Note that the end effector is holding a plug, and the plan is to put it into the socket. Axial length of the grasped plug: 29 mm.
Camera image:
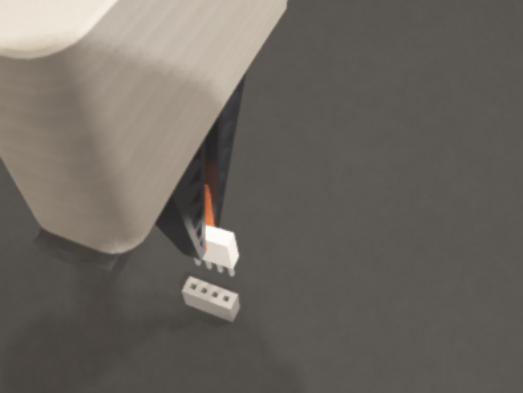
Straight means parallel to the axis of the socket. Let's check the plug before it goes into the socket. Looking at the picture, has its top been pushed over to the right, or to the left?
Left

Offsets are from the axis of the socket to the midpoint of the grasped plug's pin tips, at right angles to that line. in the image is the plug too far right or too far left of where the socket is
too far right

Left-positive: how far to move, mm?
4.3 mm

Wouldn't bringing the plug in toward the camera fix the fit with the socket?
Yes
